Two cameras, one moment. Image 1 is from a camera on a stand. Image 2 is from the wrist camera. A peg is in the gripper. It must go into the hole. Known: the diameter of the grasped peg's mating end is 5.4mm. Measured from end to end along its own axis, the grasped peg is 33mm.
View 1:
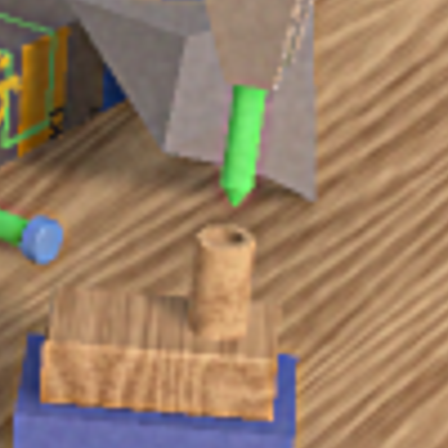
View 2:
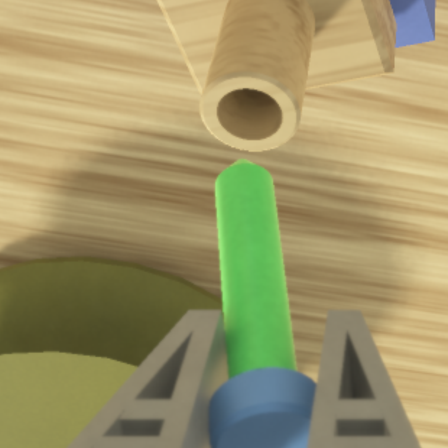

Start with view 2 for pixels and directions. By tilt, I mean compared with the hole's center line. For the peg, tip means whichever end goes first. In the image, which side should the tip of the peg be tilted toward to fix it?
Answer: Right
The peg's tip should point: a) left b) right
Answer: b
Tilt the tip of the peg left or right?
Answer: Right
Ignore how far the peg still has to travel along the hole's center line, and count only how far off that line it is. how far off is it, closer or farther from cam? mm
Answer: farther, 1.0 mm
